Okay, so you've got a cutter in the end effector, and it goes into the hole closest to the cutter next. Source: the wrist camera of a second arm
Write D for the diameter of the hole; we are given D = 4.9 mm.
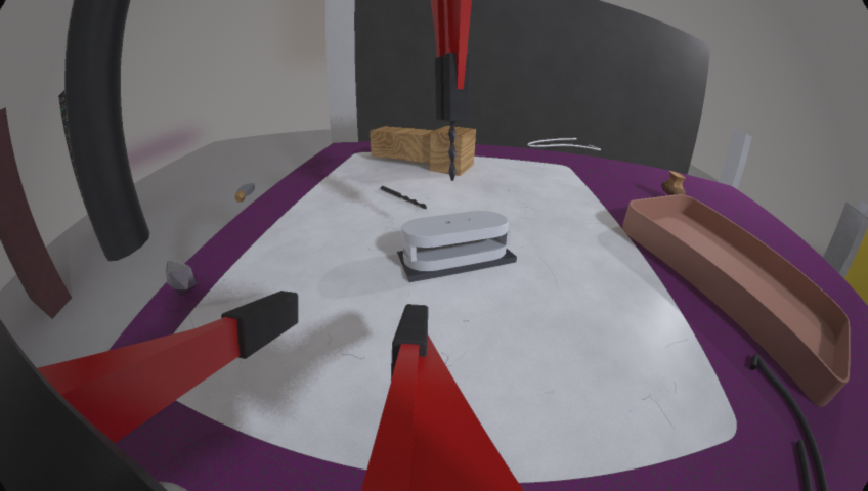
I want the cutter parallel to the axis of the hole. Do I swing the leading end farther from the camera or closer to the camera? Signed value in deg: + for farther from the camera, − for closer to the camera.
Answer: 0

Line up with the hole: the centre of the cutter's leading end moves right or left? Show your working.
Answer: Leading end at (452, 180), hole at (446, 222)
Gap along the axis ≈ 26.8 mm
Pushed straight in, it lands at (452, 221)
Its miss has a component of 5.5 px right
Scale that way ≈ 1.58 px/mm
Offset = 5.5 / 1.58 = 3.5 mm
Answer: left
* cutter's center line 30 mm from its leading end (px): (452, 130)
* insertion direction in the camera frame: [0.02, 0.90, 0.43]
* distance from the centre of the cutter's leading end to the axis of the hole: 3.8 mm
